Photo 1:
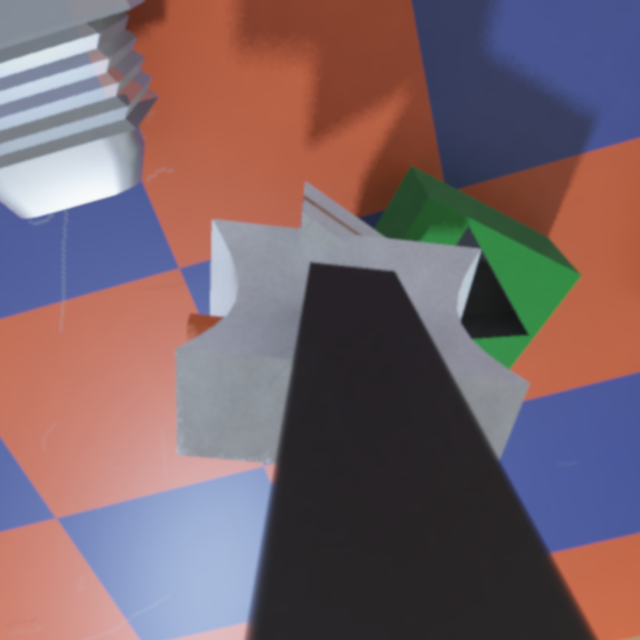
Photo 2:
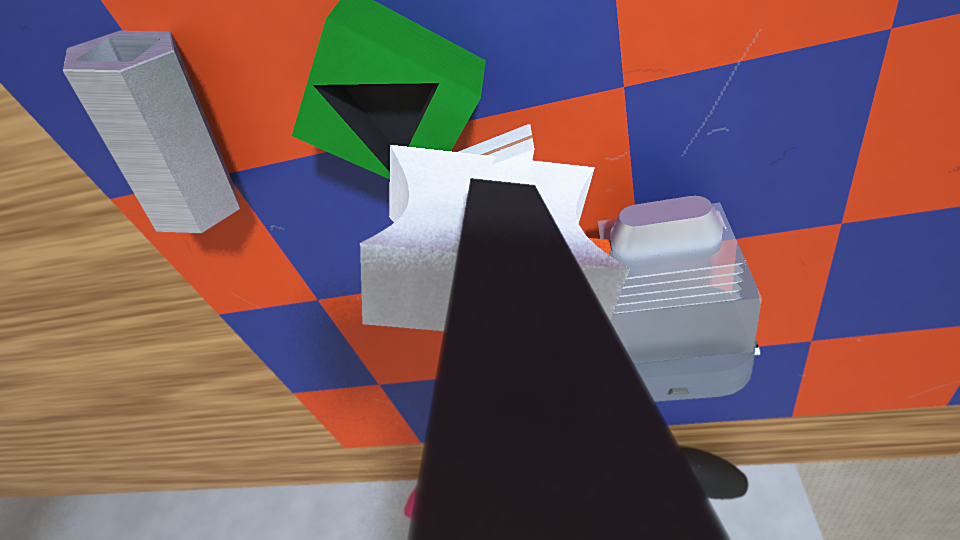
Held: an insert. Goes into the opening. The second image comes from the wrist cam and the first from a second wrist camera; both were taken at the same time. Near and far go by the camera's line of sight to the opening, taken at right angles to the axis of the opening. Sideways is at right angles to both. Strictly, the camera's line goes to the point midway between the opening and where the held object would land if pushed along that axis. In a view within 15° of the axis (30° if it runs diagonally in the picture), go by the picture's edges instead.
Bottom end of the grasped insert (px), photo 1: (339, 252)
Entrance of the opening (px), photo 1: (462, 304)
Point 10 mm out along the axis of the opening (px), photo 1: (475, 329)
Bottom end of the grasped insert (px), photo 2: (487, 170)
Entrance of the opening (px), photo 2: (382, 117)
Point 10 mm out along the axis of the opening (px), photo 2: (372, 141)
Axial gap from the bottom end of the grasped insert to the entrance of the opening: 1.8 mm
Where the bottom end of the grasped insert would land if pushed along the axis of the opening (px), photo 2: (488, 166)
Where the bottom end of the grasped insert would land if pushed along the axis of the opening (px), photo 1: (339, 249)
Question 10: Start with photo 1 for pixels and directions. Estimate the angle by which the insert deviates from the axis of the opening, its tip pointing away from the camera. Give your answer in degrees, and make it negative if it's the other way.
-4
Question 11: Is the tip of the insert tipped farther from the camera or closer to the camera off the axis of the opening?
Closer
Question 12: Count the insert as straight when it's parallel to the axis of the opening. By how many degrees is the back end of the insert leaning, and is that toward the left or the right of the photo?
5°, toward the left.
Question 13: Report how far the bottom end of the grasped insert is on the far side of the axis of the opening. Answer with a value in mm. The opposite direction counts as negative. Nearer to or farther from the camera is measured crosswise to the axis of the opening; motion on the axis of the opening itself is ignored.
-20.0
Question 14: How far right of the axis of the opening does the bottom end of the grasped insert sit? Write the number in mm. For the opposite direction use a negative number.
-18.1
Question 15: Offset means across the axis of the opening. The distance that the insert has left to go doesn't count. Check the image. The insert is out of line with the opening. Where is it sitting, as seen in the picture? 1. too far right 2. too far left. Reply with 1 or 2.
2
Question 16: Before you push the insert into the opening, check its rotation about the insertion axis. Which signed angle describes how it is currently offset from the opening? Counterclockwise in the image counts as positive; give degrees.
+21°
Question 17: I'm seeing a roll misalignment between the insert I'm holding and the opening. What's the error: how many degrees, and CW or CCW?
21° CCW
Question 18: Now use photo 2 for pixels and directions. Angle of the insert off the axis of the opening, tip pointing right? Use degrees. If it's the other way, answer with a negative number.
-2
